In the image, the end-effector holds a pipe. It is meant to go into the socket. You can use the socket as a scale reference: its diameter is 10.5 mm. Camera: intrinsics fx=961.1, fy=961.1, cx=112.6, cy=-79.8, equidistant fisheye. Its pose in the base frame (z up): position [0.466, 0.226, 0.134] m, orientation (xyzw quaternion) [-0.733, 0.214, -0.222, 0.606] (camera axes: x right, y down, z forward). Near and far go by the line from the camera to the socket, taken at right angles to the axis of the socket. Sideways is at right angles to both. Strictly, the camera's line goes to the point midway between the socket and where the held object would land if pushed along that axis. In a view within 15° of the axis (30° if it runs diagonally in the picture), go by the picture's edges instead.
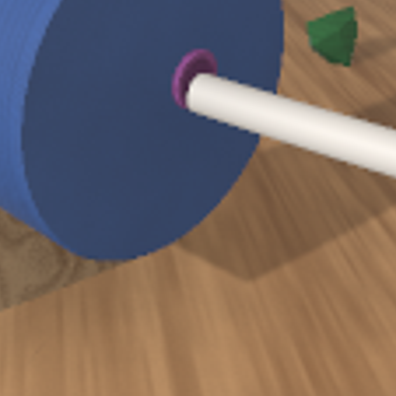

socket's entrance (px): [198, 80]
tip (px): [199, 92]
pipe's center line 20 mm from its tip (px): [275, 116]
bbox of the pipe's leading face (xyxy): [187, 73, 211, 111]
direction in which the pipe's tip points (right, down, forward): [-0.75, -0.16, 0.64]
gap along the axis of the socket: 0.9 mm
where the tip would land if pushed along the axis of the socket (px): [196, 91]
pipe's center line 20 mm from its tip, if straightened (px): [269, 119]

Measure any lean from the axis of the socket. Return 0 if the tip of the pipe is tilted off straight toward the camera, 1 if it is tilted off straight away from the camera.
0

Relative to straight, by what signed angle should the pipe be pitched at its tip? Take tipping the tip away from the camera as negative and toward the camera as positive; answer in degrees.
-6.0°

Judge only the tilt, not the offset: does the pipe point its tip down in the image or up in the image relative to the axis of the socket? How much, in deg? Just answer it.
2.7° down

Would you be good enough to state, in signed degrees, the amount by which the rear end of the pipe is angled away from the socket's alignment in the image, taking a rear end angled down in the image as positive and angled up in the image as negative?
-2.7°

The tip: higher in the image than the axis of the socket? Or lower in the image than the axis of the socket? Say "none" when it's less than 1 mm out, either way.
lower

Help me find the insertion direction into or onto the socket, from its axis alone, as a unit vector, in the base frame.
[-0.12, 0.99, 0.00]

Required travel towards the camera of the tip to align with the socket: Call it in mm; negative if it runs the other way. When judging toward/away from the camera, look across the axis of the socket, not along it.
1.0

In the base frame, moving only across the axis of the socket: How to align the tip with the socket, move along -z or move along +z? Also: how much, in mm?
2.6 mm +z

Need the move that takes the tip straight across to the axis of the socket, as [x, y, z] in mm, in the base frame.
[0.1, 0.0, 2.6]
